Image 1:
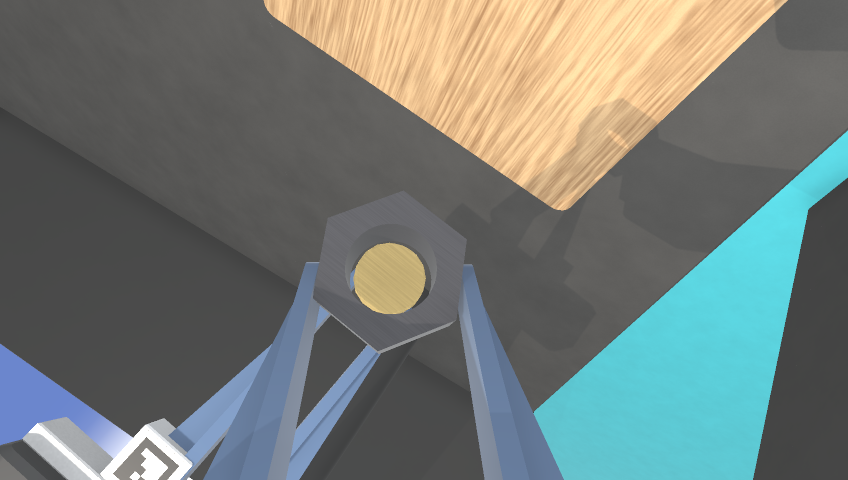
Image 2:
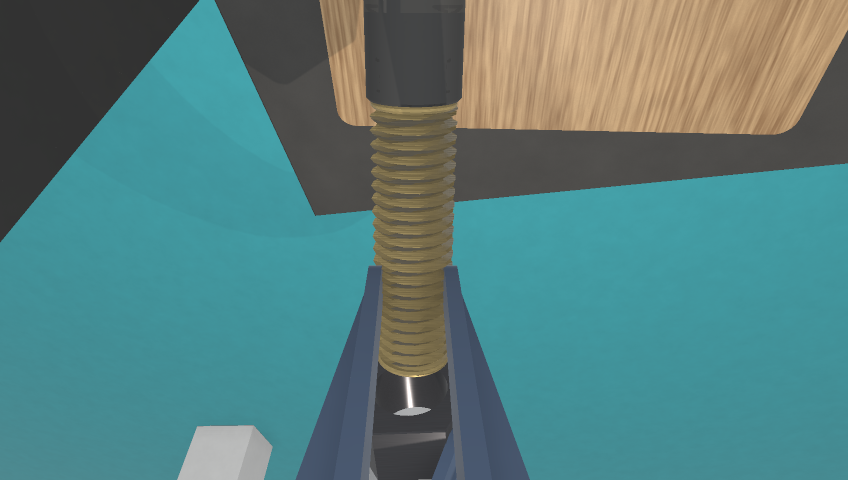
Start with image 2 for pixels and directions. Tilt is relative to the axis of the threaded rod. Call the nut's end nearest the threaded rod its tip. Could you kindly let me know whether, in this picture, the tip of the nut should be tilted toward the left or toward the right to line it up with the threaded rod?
The tip should be tilted toward the right.
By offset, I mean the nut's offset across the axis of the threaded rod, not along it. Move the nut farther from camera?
Yes
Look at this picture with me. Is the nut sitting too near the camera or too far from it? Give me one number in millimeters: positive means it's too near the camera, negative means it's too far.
+1 mm
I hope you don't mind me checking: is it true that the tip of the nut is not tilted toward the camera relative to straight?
No
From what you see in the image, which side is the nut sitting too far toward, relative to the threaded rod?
The left
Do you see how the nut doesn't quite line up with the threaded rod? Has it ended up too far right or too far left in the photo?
It's ended up too far left.
